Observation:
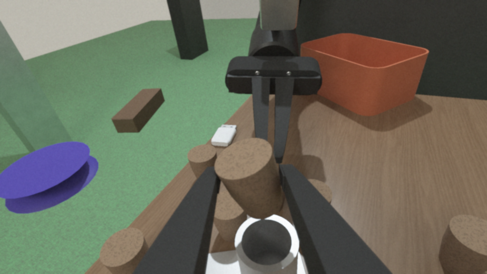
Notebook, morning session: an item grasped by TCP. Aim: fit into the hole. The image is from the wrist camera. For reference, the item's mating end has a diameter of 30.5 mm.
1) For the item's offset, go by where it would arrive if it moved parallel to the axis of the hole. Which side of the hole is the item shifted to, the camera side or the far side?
The far side, 12.1 mm.

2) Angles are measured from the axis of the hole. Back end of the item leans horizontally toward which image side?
Left
